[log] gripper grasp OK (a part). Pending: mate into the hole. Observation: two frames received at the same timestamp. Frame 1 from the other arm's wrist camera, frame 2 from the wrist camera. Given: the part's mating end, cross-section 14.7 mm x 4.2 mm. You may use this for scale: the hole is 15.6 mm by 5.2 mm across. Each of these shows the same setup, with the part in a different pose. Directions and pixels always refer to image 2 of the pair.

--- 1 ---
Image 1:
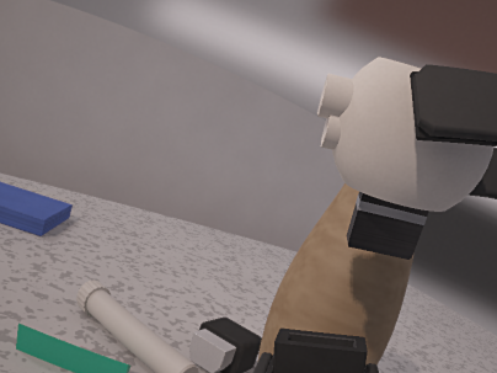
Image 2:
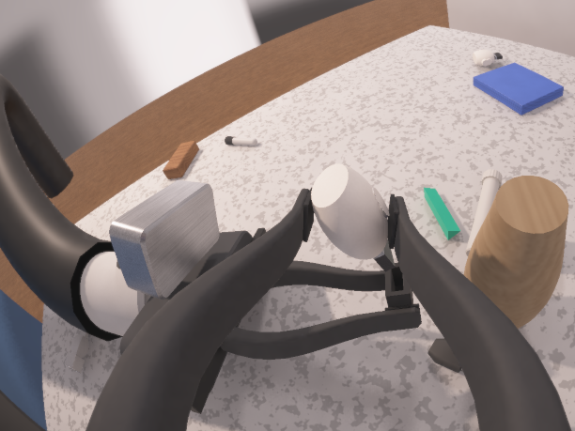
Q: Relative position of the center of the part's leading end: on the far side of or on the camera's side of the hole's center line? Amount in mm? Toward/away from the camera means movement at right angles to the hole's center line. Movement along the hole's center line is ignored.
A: camera's side, 10.1 mm
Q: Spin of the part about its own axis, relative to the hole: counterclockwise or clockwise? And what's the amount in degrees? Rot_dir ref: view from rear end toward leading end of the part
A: counterclockwise, 7°
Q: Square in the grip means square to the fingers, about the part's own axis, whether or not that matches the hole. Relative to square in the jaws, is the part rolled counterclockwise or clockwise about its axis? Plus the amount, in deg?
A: counterclockwise, 8°
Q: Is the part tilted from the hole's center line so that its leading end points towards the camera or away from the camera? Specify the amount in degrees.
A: away, 7°
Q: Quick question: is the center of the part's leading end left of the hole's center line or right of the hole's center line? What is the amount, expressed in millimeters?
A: left, 1.9 mm
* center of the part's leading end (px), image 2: [387, 256]
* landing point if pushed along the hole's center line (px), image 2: [396, 294]
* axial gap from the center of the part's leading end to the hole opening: 22.5 mm

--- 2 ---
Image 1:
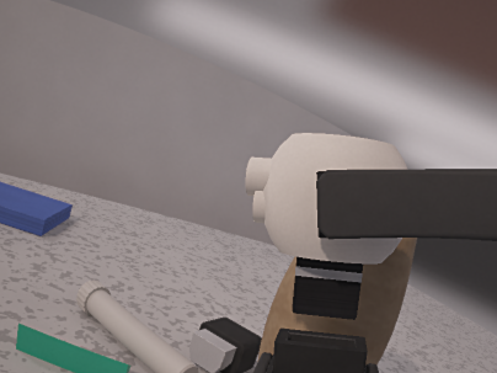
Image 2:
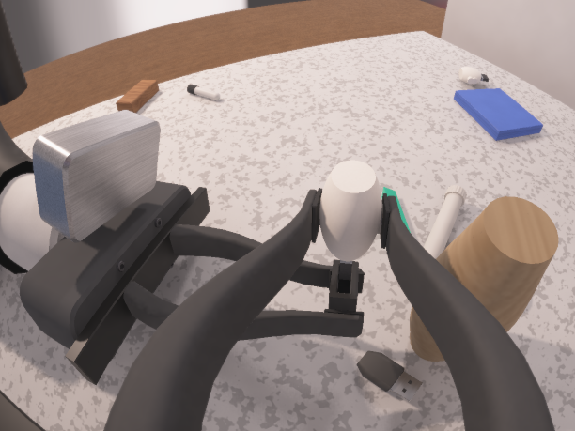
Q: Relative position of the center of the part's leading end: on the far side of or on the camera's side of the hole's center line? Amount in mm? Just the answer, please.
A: 0.0 mm
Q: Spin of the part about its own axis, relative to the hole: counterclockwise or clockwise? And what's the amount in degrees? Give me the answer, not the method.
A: 0°
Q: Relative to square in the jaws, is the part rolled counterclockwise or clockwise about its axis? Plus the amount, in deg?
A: 0°
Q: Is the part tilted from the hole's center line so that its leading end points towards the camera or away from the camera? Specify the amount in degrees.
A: 0°
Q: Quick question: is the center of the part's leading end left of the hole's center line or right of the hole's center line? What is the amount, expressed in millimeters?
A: right, 0.1 mm
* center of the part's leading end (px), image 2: [345, 266]
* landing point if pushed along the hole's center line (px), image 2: [344, 278]
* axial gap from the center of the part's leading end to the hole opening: 6.2 mm

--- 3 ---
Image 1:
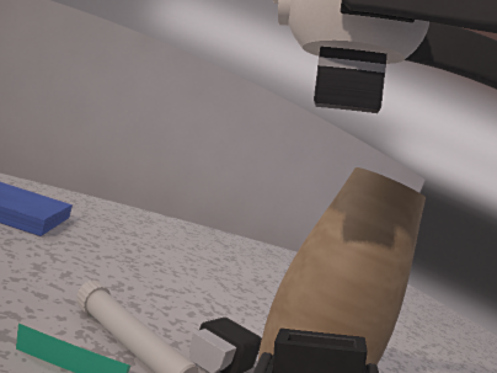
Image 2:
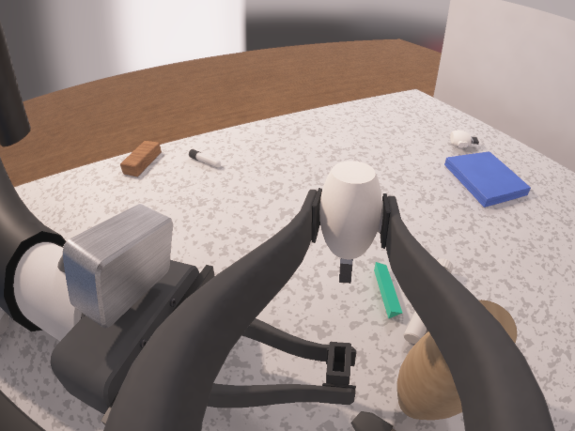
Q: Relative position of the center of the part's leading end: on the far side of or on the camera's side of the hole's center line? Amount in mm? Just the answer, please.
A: 0.0 mm
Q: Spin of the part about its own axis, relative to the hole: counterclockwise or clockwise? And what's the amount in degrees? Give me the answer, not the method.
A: 0°
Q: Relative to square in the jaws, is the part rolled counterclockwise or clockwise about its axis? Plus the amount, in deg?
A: 0°
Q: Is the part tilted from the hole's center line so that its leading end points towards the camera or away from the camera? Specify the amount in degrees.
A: 0°
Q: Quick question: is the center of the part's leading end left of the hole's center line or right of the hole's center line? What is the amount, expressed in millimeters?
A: 0.0 mm
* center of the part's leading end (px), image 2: [345, 271]
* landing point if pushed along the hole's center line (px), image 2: [339, 358]
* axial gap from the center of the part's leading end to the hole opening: 53.0 mm
